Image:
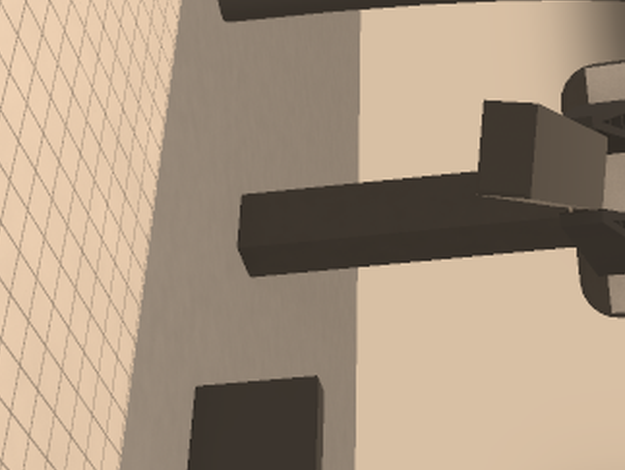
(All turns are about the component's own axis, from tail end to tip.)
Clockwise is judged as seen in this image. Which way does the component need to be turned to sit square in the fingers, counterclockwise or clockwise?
Counterclockwise
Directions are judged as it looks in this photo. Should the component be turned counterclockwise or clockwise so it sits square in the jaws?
Counterclockwise
